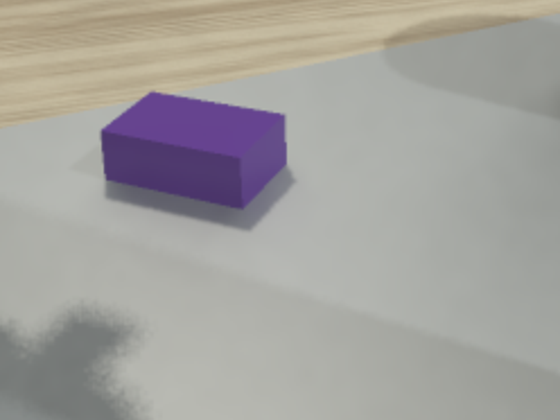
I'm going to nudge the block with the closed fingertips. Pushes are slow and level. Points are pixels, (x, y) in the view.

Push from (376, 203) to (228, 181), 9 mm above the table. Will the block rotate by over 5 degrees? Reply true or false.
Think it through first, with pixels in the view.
In the view, it goes mostly left.
The center of mass is at (194, 147).
The push's line passes below the center of mass.
Pushing left, below the center of mass, turns it clockwise.
Answer: true
